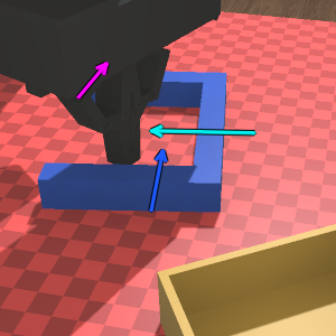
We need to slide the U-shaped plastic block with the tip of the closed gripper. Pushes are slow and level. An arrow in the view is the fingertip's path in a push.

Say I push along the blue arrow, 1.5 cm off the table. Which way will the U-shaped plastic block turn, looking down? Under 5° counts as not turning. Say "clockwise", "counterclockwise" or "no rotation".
no rotation
